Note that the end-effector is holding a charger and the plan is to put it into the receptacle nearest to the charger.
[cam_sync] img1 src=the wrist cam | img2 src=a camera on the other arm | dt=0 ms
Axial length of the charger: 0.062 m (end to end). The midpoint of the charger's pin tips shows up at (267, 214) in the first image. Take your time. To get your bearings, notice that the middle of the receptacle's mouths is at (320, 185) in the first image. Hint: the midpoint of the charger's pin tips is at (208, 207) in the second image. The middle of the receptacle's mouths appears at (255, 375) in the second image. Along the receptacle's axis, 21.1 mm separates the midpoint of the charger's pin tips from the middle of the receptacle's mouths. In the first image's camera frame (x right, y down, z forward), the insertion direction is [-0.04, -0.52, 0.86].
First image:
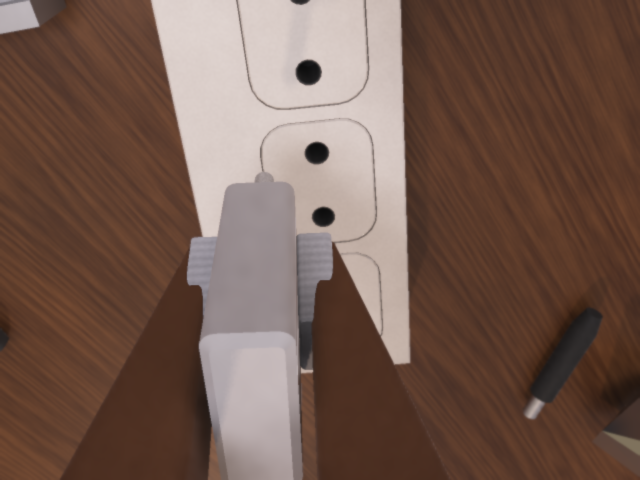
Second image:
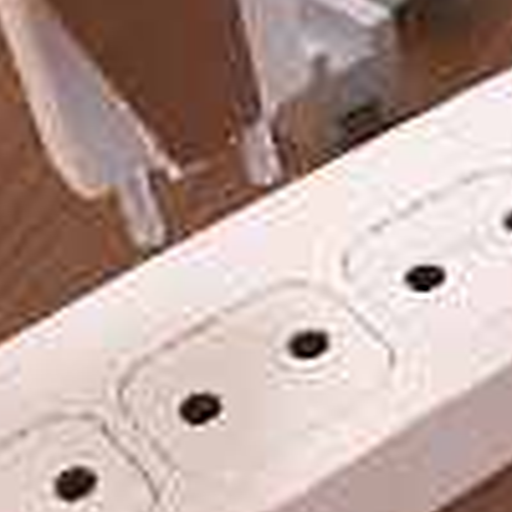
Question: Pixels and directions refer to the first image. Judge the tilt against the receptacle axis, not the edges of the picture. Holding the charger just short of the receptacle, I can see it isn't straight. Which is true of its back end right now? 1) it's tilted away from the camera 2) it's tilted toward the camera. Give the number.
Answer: 1
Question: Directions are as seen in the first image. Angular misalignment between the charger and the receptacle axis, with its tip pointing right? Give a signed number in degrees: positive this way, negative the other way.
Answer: 0
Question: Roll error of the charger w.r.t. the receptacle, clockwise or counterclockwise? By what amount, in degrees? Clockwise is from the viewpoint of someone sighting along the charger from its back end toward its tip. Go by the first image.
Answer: 4° clockwise
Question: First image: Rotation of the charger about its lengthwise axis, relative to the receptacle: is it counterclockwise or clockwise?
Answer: Clockwise
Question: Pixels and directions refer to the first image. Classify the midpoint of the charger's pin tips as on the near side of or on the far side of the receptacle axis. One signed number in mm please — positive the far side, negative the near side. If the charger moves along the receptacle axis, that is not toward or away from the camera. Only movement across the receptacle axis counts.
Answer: -3.0
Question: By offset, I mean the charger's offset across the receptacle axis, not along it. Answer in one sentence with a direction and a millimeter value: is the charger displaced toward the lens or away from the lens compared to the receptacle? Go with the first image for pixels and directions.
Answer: It is displaced 3.0 mm toward the lens.
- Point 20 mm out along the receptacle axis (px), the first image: (323, 223)
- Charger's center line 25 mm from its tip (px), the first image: (263, 279)
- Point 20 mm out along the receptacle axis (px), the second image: (230, 272)
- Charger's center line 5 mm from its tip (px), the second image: (200, 180)
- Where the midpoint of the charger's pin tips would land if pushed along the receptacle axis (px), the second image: (233, 316)
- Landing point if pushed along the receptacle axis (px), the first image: (269, 175)
